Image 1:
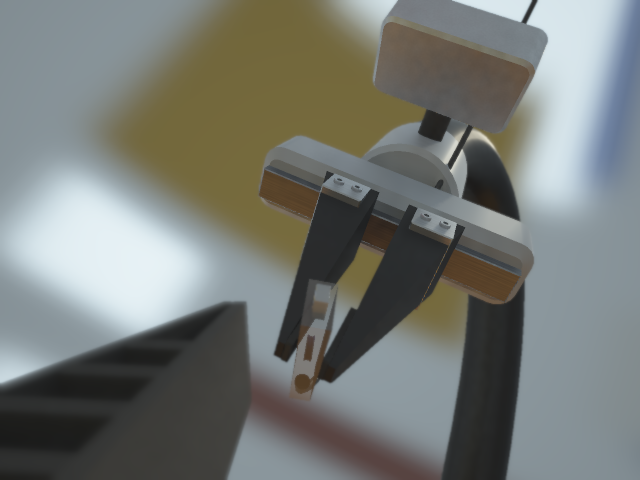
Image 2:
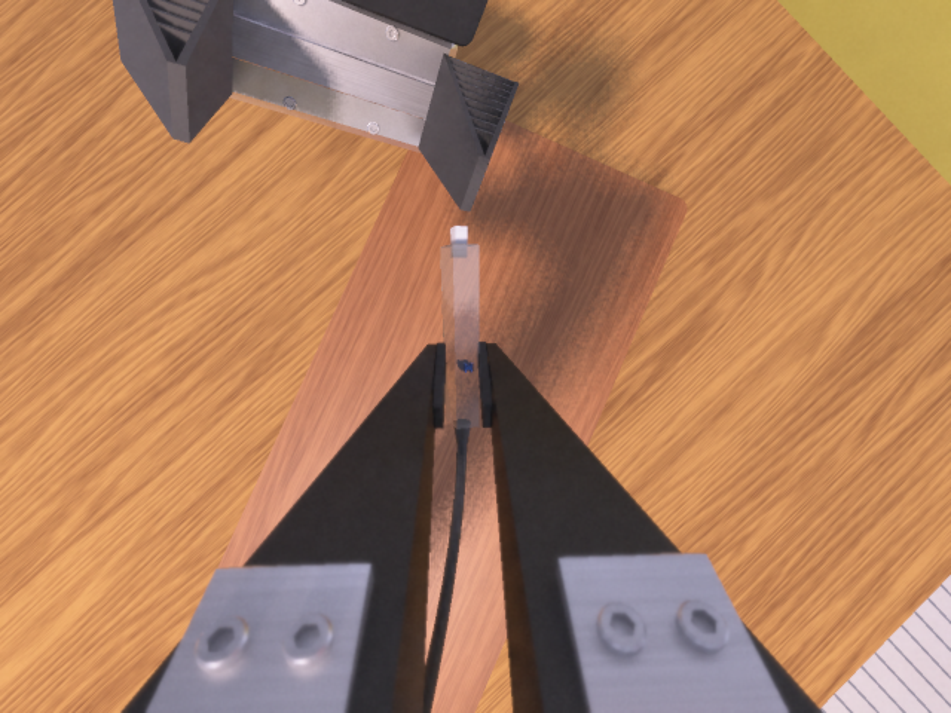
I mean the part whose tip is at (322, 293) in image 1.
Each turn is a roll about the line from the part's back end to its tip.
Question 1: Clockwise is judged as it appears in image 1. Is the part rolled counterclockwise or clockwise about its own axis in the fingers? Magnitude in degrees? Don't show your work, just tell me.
17 degrees counterclockwise

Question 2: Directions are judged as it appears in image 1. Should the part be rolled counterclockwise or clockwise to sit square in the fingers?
Clockwise

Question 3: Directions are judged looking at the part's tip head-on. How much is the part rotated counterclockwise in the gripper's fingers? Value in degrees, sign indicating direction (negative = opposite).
17

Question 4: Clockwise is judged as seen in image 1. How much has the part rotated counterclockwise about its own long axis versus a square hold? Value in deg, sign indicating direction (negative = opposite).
17
